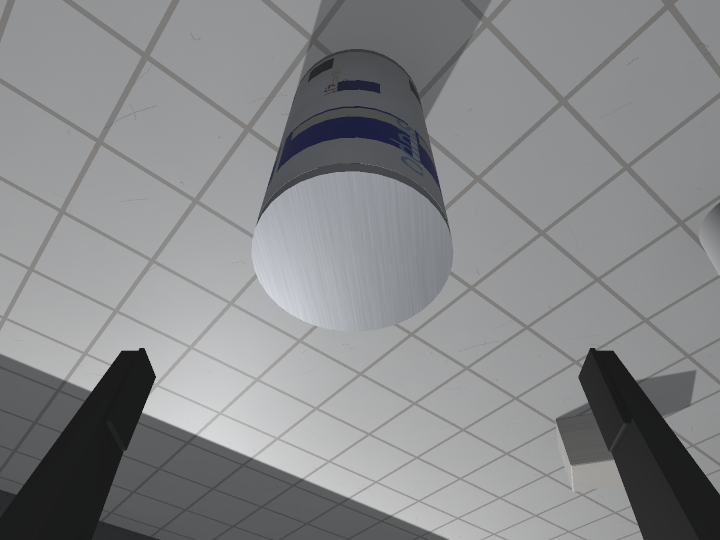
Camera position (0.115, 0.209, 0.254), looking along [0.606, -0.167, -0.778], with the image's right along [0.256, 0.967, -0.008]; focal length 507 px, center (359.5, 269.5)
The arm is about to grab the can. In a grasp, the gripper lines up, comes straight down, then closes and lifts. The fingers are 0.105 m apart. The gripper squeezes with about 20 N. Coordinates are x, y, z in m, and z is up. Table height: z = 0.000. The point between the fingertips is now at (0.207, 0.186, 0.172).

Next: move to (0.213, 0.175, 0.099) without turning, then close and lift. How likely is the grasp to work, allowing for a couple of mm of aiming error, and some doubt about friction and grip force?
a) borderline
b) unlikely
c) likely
c
